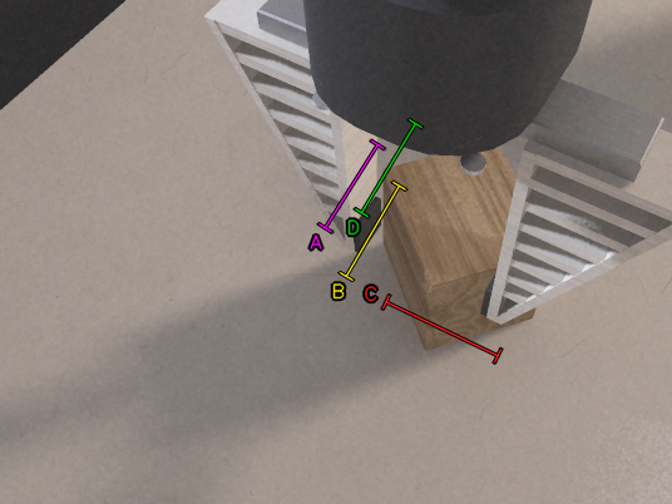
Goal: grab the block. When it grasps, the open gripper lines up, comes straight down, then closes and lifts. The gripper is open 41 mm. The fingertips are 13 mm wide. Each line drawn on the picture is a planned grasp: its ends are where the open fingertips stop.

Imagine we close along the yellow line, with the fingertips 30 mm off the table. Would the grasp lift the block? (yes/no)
no
